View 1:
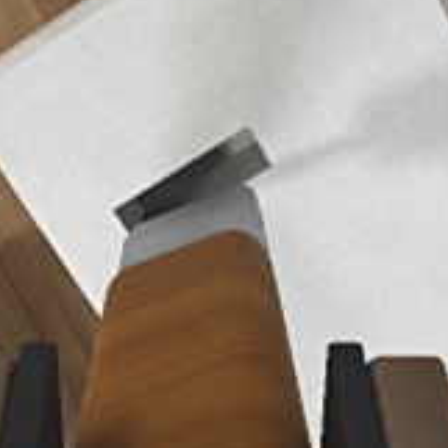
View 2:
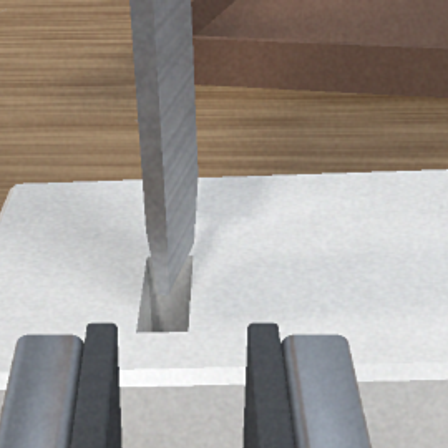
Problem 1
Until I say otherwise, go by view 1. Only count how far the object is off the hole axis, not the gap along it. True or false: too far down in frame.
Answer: True
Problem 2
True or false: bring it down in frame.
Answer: False
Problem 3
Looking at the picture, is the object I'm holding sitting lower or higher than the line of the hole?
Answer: lower
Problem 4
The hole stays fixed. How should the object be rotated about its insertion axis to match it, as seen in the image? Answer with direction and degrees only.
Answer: counterclockwise 10.4 degrees
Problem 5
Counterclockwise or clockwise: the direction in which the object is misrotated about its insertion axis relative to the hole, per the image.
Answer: clockwise
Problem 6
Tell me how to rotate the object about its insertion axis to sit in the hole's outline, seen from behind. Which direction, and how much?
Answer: Counterclockwise, 10.4 degrees
